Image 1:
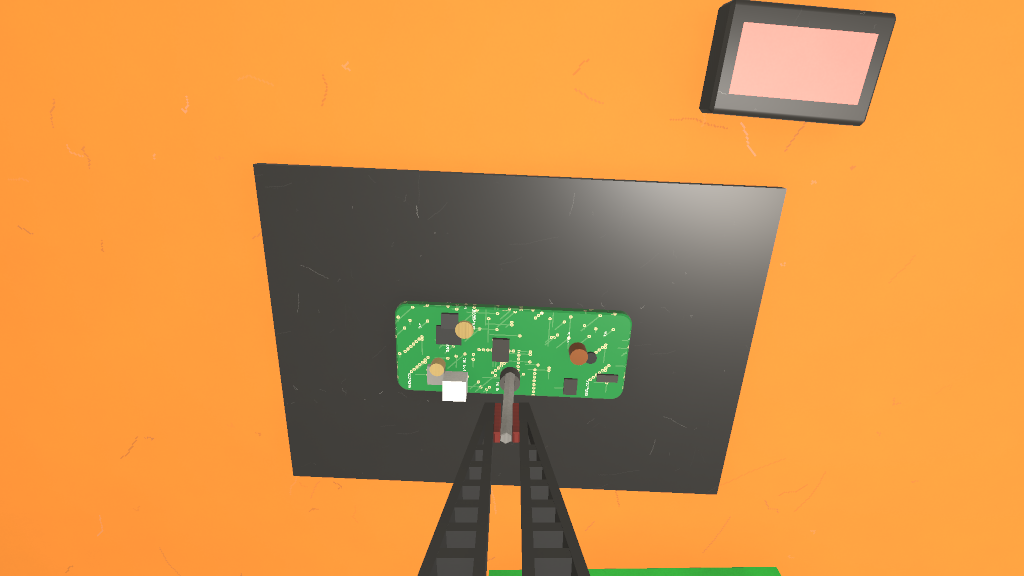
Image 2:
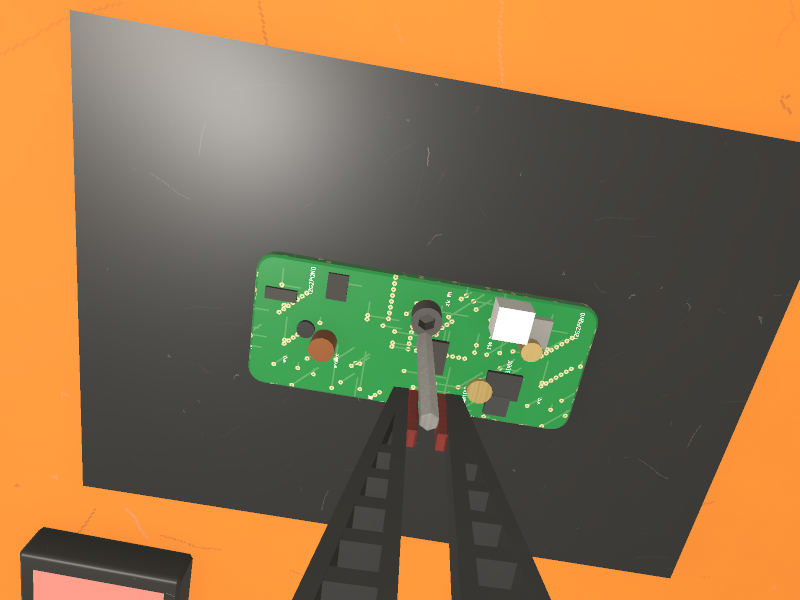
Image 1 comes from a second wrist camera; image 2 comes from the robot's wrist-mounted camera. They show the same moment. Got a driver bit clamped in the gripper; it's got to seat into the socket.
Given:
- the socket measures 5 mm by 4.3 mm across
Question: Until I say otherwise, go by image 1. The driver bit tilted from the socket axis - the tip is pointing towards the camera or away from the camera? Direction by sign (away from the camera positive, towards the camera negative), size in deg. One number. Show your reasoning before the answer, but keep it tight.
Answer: Tip at (510,376)
30 mm back along its center line: (507,419)
If it were straight, that would be at (508,420)
The difference has a component of 0.4 px towards the camera
At about 2.44 px/mm, that's 0.4 / 2.44 = 0.2 mm
Its back end leans asin(0.2 / 30) = 0° that way
=> 0
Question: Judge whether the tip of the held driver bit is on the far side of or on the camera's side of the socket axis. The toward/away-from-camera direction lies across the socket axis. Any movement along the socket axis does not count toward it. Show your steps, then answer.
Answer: Image 1: tip at (510,376), socket at (509,383)
Image 2: tip at (424,339), socket at (426,322)
Let g be the gap along the axis, d the offset away from image 1's camera, and s the offset to the right in image 1
s ≈ 0.0 mm
In image 1 it looks -2.8 mm out along the axis: 0.51 g + 0.86 d = -2.8
In image 2 it looks 4.4 mm out along the axis: 0.38 g - 0.91 d - 0.18 s = 4.4
Solving: g = 1.6 mm, d = -4.2 mm
=> camera's side
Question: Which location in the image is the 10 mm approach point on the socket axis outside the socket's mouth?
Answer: (509,396)
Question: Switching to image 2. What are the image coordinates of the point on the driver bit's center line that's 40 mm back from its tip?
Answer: (429,420)
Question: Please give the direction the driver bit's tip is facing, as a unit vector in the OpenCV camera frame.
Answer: [0.01, -0.35, 0.93]
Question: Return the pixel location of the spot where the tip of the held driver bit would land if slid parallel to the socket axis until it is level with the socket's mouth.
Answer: (424,336)
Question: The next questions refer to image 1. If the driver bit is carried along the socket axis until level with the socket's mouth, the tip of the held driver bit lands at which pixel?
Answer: (510,374)
